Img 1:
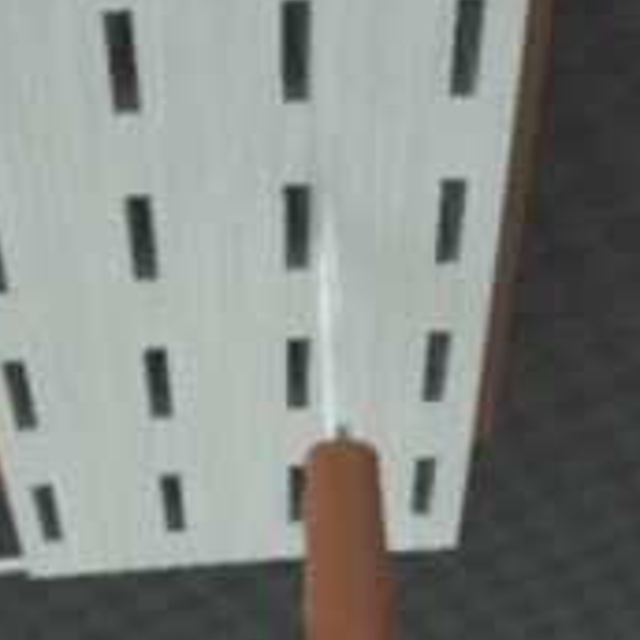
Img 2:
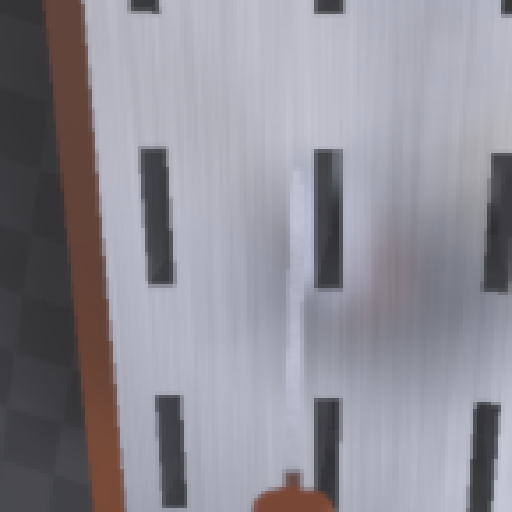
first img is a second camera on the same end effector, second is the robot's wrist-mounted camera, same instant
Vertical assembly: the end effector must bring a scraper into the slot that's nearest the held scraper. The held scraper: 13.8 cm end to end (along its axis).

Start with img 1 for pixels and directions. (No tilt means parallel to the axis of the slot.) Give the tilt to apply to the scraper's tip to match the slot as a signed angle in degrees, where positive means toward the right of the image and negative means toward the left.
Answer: -2°
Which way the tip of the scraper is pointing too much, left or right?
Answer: It points too much to the right.
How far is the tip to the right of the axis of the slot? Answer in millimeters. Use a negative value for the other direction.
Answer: 4.5
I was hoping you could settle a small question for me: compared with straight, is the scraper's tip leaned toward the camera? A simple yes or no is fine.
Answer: No
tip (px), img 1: (325, 240)
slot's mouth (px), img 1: (297, 228)
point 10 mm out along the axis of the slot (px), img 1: (302, 266)
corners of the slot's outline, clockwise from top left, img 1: (283, 185), (310, 183), (310, 269), (284, 271)
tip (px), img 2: (297, 224)
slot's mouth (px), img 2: (328, 221)
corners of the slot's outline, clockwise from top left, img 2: (313, 149), (343, 149), (341, 289), (313, 288)
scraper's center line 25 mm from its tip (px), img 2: (295, 312)
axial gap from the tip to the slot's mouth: 3.3 mm
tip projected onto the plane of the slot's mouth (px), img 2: (298, 219)
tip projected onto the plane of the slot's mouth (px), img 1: (323, 227)
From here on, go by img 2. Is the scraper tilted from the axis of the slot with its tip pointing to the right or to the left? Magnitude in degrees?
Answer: left, 4°
